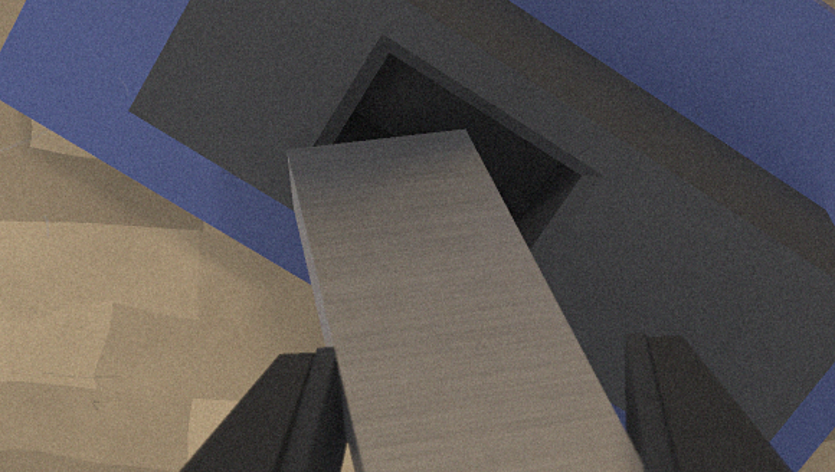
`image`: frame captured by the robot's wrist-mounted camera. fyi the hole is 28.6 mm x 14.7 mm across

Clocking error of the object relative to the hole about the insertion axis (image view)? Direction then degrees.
CCW 36 deg

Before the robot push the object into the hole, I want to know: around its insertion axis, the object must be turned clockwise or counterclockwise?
Clockwise

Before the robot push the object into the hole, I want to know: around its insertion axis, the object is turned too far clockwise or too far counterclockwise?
Too far counterclockwise

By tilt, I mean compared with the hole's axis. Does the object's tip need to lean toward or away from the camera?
It needs to lean away from the camera.

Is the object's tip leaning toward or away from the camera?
It's leaning toward the camera.

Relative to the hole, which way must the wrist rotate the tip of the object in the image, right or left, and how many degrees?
Right, 15 degrees

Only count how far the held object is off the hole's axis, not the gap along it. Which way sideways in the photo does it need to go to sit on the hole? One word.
right
